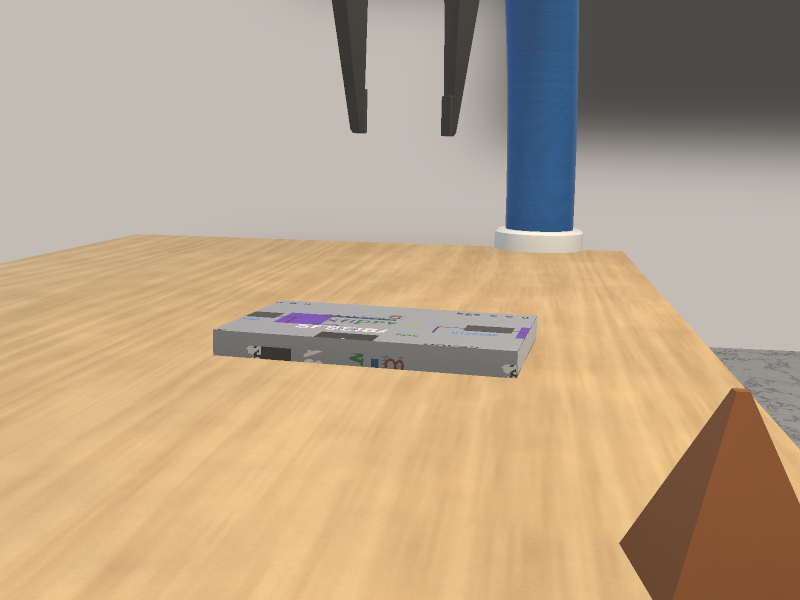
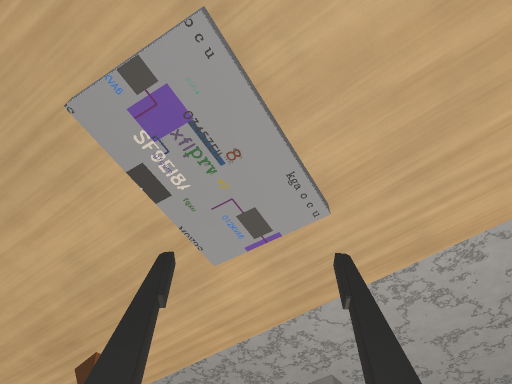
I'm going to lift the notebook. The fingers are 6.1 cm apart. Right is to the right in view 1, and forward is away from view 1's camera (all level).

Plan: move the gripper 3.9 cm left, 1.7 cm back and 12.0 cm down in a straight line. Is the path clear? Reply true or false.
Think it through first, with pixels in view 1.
Path of the gripper's tip: (405, 134) to (325, 364)
Height above the table: 10.7 cm to -1.3 cm
After 10.0 cm, a finger hits the notebook at (298, 323).
Answer: false
